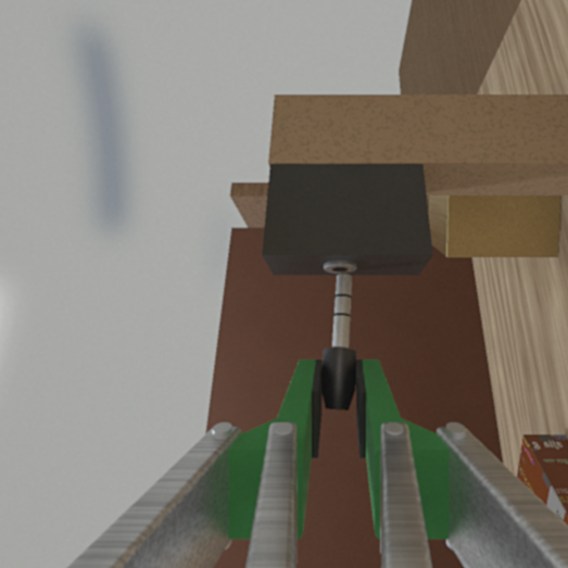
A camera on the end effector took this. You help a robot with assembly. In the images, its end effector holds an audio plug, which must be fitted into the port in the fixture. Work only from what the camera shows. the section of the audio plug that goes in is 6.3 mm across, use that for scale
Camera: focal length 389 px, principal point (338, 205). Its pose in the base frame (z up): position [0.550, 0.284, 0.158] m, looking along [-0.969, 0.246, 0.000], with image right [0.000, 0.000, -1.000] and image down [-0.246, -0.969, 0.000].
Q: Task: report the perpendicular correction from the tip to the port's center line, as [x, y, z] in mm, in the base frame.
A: [6.1, 1.2, 1.9]
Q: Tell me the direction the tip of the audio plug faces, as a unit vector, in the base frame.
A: [-0.22, 0.97, -0.06]
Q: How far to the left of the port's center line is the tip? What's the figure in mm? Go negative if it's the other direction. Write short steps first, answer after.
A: Tip at (344, 274), port at (340, 269)
Gap along the axis ≈ 0.3 mm
Pushed straight in, it lands at (344, 273)
Its miss has a component of 4.4 px to the right
Scale that way ≈ 2.44 px/mm
Offset = 4.4 / 2.44 = 1.8 mm
Answer: -1.8
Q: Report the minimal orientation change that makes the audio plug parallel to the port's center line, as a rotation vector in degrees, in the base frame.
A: [3, 1, -1]
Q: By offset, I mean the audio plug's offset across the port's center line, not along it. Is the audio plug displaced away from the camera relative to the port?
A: Yes
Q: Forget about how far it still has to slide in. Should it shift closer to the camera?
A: Yes
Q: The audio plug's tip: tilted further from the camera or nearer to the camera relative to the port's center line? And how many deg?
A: Further, 2 degrees
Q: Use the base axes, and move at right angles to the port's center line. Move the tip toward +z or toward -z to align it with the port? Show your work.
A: Move to the right ≈ -1.8 mm, along [0.01, 0.00, -1.00]
Move further from the camera ≈ -6.2 mm, along [-0.98, -0.20, -0.01]
z: -1.8 × -1.0 + -6.2 × -0.01 = 1.9 mm
Answer: +z
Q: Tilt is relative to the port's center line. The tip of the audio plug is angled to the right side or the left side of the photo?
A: It is angled to the right side.
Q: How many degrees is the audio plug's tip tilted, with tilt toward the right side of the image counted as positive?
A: 3°
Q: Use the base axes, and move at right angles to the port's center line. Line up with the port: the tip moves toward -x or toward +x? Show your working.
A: Move to the right ≈ -1.8 mm, along [0.01, 0.00, -1.00]
Move further from the camera ≈ -6.2 mm, along [-0.98, -0.20, -0.01]
x: -1.8 × 0.01 + -6.2 × -0.98 = 6.1 mm
Answer: +x
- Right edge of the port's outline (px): (348, 269)
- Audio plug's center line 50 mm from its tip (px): (337, 409)
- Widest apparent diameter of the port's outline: 16 px
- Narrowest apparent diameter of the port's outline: 5 px
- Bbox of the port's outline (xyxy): [331, 267, 348, 271]
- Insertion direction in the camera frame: [0.00, -0.90, 0.43]
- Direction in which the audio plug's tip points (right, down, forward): [0.06, -0.89, 0.45]
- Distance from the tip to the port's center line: 6.5 mm
